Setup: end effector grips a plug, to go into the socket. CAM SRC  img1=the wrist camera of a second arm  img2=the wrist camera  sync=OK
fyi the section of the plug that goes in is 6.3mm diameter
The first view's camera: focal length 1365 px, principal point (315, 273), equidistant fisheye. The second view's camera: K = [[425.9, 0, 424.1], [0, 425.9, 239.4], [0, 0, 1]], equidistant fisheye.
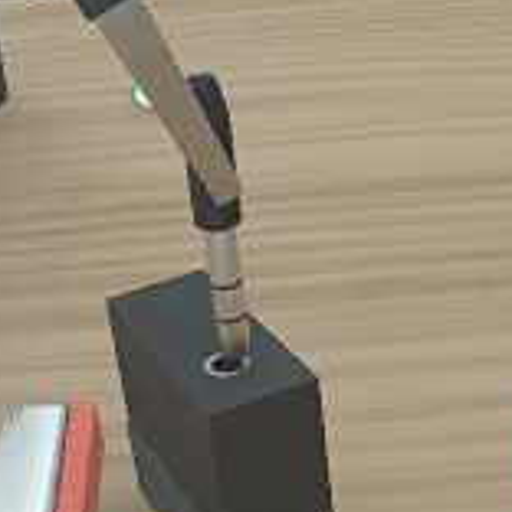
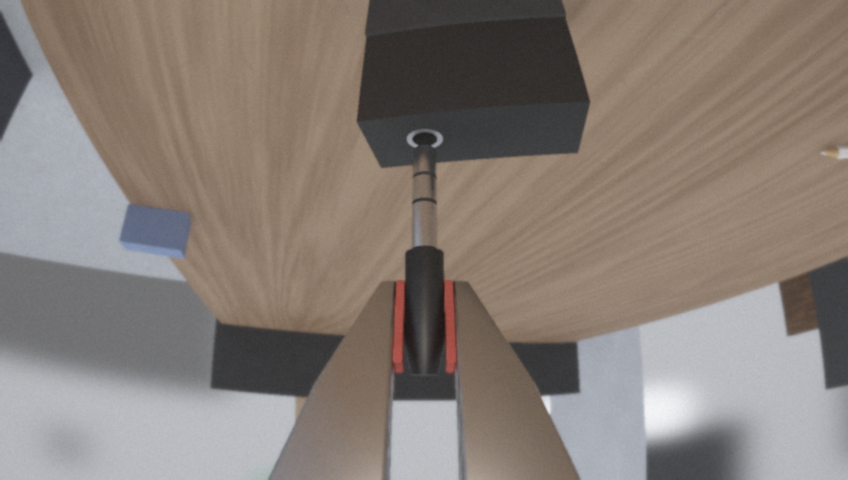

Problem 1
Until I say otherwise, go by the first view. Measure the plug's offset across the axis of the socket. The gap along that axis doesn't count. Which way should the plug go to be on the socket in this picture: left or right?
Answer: left
